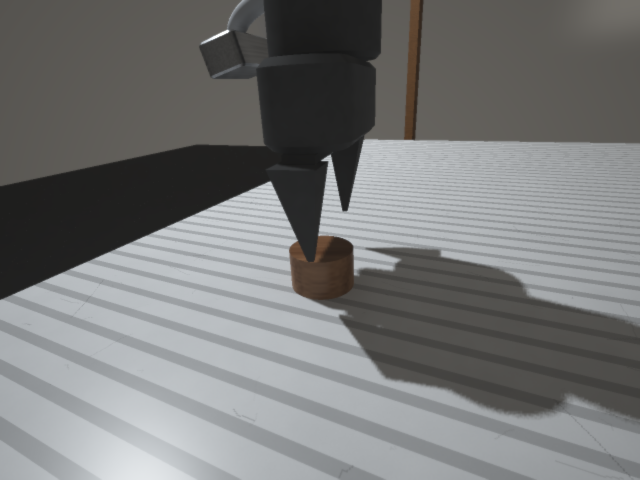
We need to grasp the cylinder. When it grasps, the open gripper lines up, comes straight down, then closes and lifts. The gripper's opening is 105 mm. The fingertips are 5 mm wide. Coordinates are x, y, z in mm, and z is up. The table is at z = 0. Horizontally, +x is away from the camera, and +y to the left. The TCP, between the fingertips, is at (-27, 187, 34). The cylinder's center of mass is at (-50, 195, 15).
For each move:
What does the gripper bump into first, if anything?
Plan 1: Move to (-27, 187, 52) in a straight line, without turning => Nothing
